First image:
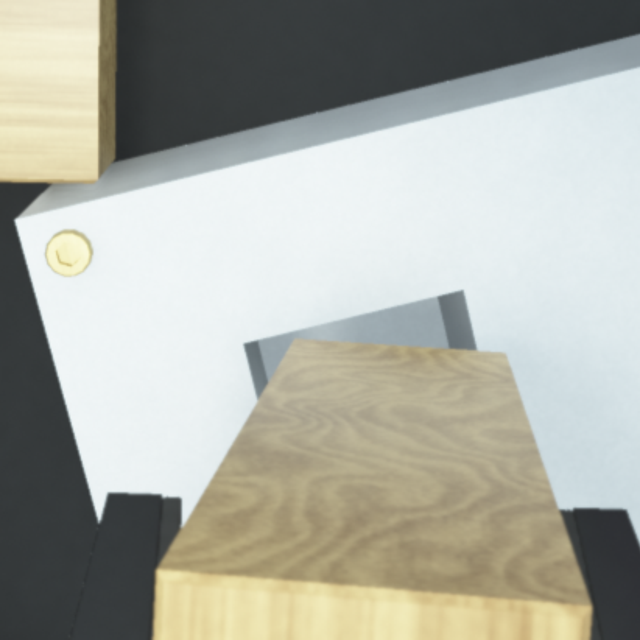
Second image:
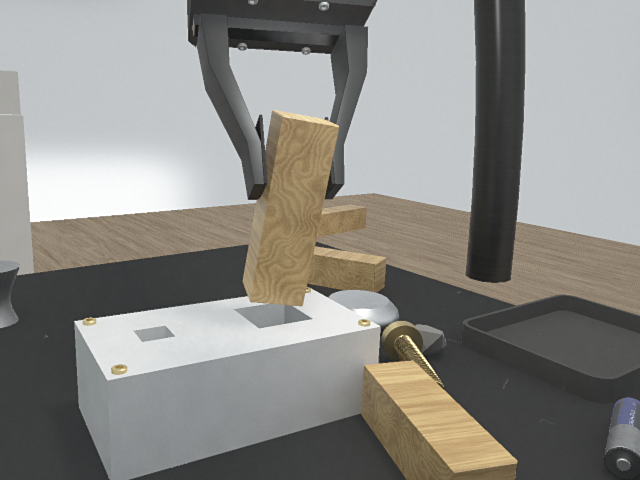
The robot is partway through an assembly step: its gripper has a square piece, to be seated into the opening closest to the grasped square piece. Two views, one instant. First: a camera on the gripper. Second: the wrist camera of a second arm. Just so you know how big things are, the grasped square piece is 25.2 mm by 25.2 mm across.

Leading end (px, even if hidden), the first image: x=393, y=448
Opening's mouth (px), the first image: x=378, y=422
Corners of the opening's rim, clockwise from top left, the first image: x=242, y=343, x=463, y=289, x=511, y=500, x=295, y=552
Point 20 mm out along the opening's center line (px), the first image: x=396, y=477
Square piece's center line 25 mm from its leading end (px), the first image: x=387, y=507
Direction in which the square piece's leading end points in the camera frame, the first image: [0.10, -0.06, 0.99]
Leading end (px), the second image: x=271, y=294
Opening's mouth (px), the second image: x=272, y=314
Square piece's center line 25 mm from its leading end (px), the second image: x=280, y=245
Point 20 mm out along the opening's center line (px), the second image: x=273, y=274
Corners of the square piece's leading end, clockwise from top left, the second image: x=243, y=282, x=290, y=287, x=301, y=306, x=250, y=302
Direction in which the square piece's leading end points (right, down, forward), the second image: [-0.19, 0.95, 0.26]
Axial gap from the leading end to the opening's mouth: 10.1 mm
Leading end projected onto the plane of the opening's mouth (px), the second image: x=271, y=314
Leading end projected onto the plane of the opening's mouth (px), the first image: x=385, y=422

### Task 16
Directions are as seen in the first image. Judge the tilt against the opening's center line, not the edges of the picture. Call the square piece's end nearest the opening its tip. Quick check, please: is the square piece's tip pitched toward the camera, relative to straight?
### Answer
No

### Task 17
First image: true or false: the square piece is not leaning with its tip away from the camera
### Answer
false

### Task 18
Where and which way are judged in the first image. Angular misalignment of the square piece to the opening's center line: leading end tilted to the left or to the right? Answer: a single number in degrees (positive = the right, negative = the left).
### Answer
+6

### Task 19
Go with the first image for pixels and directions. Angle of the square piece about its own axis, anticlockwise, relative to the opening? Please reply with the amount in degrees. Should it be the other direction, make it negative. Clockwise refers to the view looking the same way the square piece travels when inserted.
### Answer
-16
